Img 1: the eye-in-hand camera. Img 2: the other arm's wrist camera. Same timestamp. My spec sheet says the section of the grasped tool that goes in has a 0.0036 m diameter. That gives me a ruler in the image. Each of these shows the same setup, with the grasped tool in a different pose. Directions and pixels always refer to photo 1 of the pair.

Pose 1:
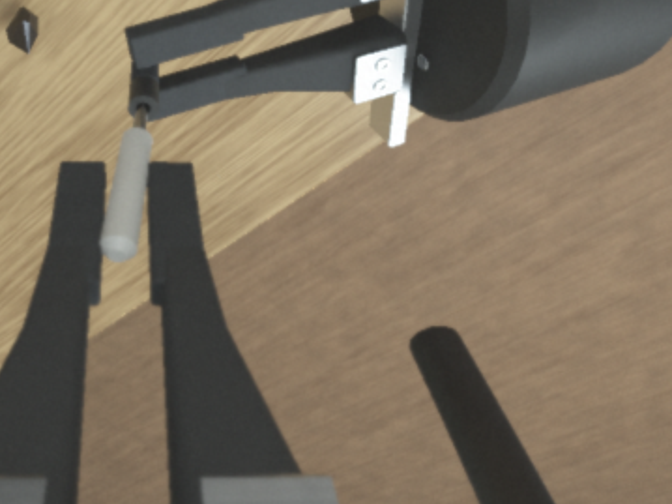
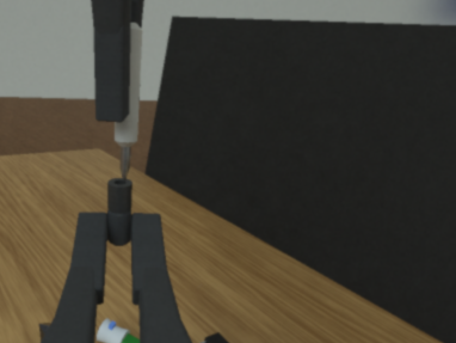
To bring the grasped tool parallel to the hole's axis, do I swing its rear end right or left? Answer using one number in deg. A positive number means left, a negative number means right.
-4

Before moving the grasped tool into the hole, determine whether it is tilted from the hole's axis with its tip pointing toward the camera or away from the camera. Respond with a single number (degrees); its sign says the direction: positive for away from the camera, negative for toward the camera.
0

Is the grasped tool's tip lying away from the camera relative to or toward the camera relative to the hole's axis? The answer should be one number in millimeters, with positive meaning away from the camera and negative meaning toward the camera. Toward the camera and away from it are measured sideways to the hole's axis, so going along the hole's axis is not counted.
-1.5
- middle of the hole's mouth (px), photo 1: (143, 108)

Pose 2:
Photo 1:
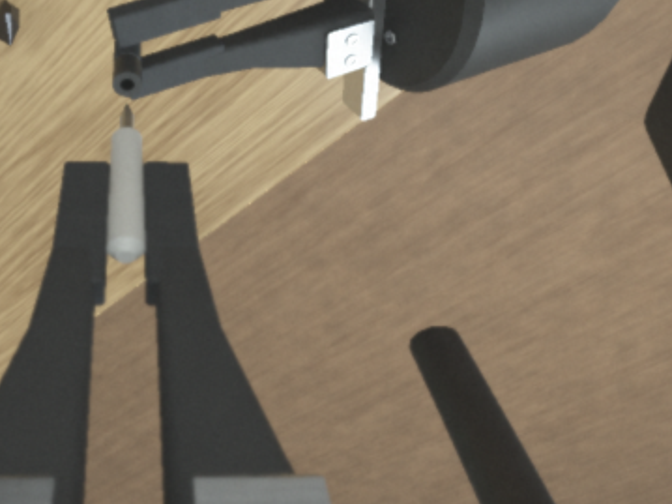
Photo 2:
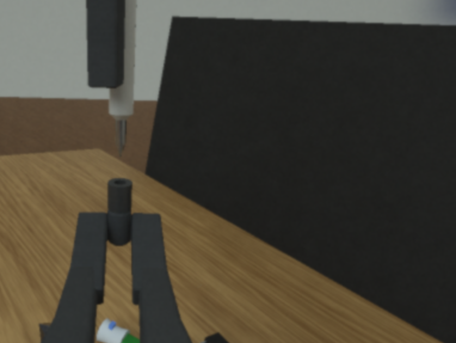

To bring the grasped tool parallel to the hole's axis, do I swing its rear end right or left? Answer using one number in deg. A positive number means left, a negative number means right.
0

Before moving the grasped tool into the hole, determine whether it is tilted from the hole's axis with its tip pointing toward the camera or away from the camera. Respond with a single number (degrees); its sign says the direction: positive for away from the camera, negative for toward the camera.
0

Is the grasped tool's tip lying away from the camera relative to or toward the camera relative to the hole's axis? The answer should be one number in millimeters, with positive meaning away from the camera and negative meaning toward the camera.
0.0
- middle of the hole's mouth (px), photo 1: (127, 84)

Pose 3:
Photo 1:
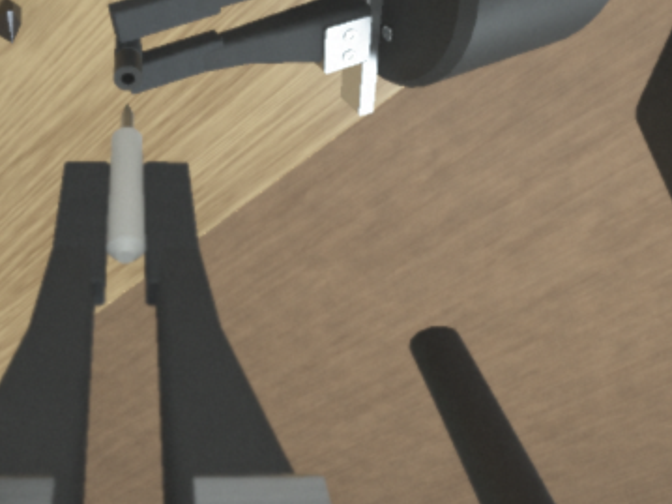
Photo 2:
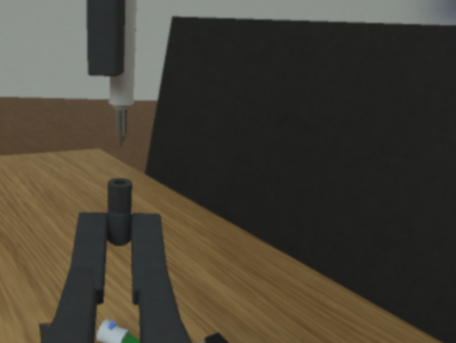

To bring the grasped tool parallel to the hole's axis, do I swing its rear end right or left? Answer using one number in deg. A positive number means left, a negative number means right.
0

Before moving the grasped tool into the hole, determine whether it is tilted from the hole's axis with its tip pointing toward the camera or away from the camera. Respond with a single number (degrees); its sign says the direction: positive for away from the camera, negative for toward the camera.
0

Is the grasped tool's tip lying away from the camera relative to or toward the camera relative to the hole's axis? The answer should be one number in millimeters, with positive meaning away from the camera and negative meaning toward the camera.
0.0
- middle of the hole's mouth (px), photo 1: (128, 78)
